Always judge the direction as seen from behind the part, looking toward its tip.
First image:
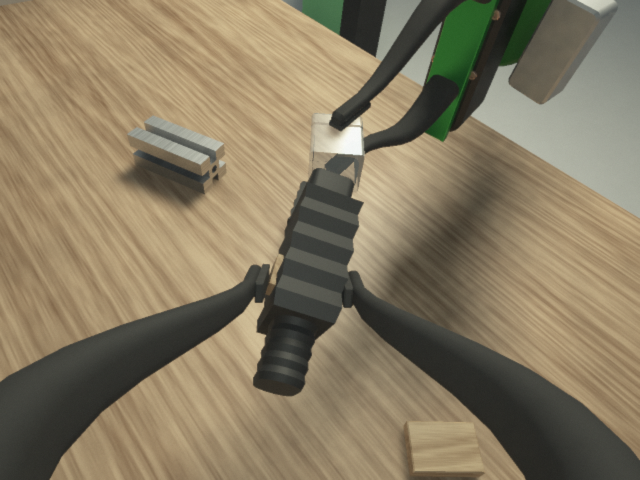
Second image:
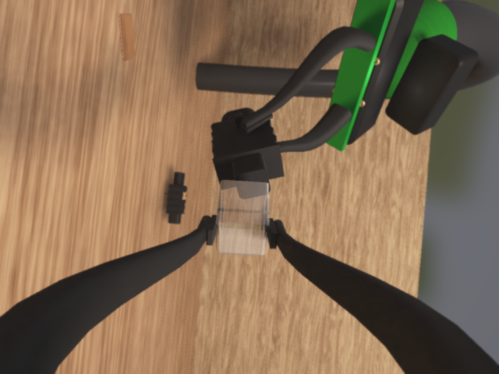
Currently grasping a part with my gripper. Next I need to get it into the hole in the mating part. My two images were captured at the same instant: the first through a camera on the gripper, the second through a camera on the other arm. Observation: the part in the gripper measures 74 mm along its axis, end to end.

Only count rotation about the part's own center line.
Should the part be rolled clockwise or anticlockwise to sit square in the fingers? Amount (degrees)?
13° anticlockwise

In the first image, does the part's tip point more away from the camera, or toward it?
away

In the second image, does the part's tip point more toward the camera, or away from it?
toward

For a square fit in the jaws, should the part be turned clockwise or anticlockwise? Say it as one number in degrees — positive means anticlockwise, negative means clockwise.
13
